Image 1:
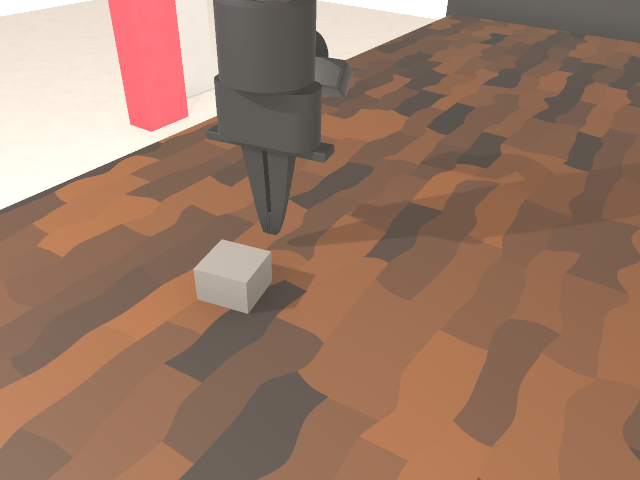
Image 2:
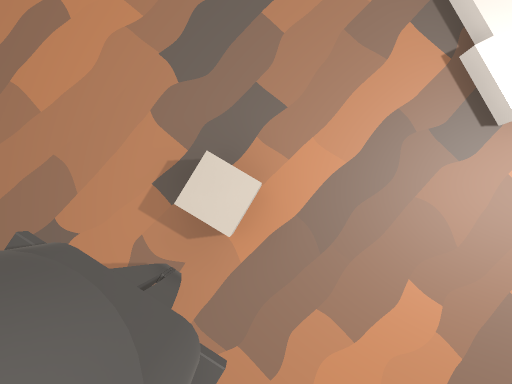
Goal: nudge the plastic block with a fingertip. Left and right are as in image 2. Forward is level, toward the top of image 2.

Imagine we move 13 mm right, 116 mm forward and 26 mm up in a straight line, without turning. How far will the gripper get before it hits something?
About 40 mm
